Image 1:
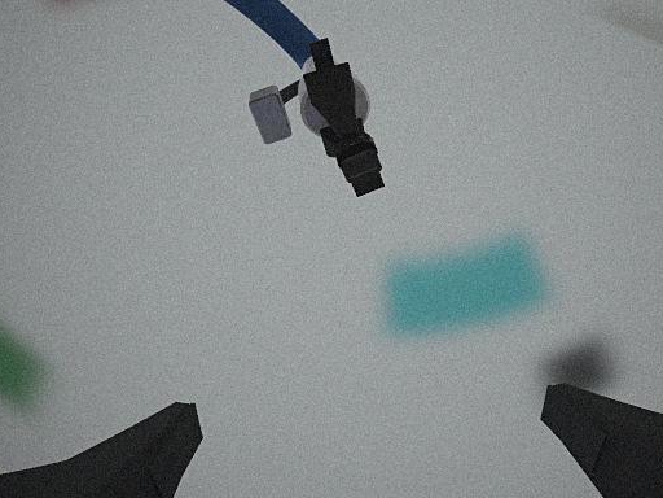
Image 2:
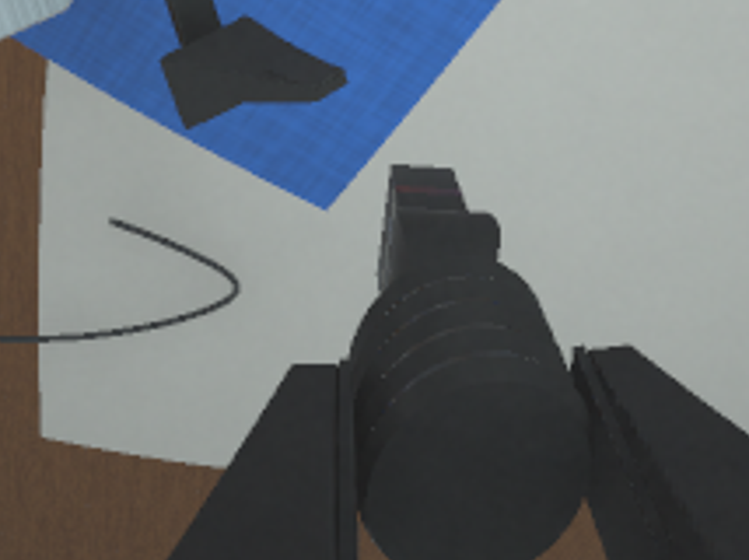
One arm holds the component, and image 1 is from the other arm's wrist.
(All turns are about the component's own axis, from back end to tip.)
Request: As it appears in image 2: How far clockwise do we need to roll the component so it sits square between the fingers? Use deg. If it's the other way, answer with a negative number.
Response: -7
